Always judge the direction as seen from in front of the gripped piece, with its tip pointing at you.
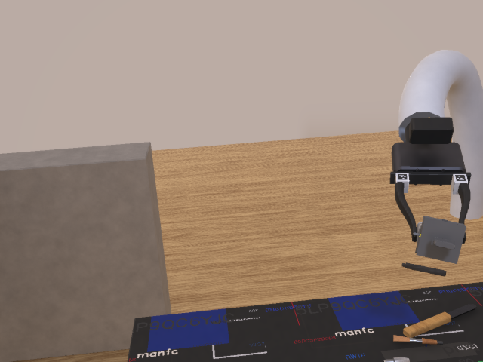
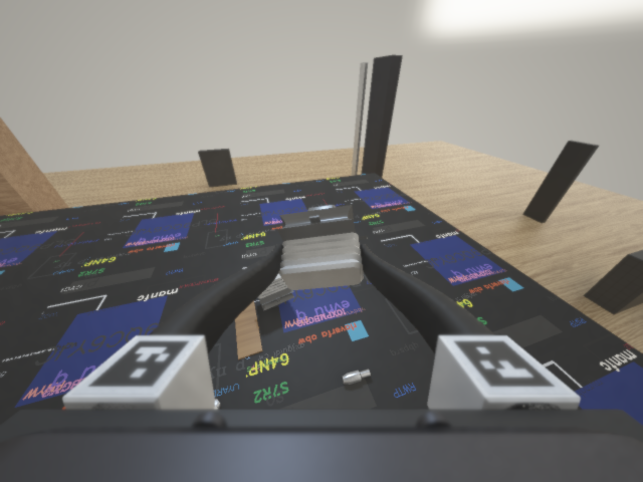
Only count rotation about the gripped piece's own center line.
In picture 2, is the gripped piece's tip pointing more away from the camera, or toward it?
away

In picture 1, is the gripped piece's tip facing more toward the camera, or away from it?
toward

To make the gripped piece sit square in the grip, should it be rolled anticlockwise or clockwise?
anticlockwise
